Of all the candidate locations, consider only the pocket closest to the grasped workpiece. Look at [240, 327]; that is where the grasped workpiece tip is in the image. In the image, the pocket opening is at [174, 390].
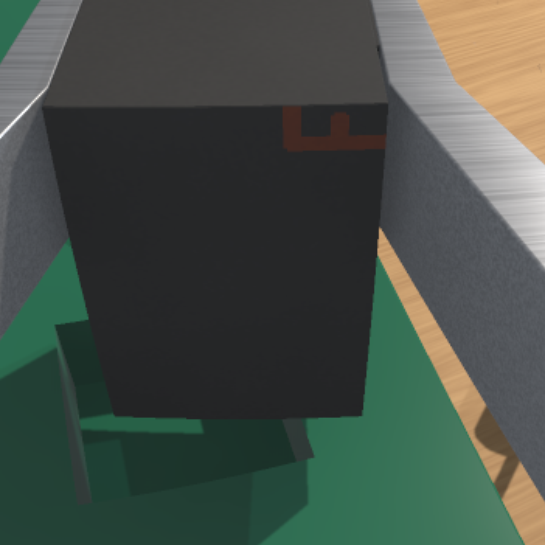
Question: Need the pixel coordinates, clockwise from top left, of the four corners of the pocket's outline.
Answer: [54, 325], [255, 288], [314, 457], [77, 505]
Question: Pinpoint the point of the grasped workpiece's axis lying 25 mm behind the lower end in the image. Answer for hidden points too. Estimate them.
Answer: [232, 210]
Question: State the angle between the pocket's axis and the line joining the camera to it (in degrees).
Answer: 34
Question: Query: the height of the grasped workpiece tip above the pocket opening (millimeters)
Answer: 12
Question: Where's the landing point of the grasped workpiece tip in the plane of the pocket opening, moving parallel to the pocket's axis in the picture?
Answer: [243, 371]
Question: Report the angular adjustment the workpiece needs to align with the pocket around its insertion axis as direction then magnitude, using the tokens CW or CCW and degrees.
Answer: CCW 15
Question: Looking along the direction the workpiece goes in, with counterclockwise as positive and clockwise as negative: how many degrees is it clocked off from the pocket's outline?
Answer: -15°
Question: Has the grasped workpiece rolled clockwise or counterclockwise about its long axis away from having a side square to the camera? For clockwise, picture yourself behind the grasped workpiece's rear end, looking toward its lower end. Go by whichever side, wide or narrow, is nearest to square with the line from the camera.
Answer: Clockwise
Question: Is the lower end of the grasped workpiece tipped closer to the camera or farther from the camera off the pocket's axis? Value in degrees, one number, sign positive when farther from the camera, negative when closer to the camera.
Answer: -2
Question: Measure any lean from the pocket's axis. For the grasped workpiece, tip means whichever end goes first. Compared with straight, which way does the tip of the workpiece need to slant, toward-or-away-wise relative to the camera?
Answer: Away from the camera
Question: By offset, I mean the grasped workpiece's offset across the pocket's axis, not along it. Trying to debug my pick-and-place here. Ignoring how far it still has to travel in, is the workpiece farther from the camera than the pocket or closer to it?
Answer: Farther
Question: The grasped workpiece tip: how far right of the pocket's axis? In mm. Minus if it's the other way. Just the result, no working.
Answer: +12
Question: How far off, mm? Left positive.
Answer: -12 mm
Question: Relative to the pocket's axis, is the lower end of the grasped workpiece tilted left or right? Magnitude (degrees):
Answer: 1° left
